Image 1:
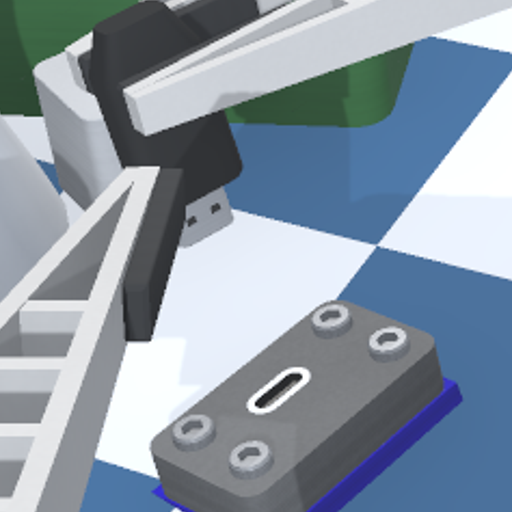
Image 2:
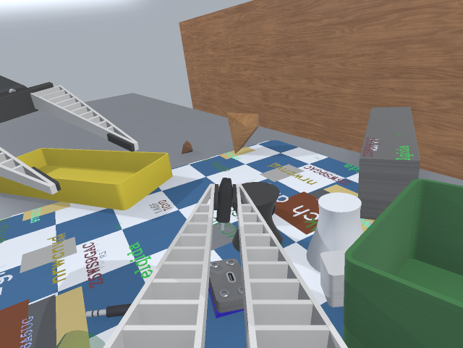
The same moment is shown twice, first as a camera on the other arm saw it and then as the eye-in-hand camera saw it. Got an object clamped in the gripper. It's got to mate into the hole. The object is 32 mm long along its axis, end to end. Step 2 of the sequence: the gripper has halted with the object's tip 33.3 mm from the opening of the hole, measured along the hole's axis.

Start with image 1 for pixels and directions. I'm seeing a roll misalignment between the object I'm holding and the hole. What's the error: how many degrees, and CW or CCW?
13.5° CW
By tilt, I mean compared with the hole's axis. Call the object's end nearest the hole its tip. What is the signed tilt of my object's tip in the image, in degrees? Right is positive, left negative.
3.2°
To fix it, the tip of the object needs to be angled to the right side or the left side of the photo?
It needs to be angled to the left side.
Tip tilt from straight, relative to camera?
4.4° toward the camera.
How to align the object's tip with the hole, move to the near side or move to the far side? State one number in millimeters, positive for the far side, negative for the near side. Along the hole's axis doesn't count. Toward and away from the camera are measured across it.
+7.6
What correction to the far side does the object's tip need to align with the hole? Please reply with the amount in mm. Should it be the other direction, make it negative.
+7.6
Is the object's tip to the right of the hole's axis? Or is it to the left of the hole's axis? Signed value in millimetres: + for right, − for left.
-3.6
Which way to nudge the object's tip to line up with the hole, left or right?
right
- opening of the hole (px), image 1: (278, 390)
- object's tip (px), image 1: (206, 233)
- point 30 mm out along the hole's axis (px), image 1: (230, 216)
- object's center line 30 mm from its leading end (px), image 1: (134, 31)
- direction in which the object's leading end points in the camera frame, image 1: [0.25, 0.87, 0.43]
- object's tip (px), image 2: (222, 227)
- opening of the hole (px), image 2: (231, 277)
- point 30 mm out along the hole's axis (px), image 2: (231, 237)
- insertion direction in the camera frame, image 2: [0.00, 0.93, 0.35]
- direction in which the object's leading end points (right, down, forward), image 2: [-0.09, 0.94, 0.33]
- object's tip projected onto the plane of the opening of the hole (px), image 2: (222, 270)
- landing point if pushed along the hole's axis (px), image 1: (263, 429)
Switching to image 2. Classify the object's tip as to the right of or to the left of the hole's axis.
left
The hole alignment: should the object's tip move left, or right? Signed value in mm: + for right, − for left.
+5.8
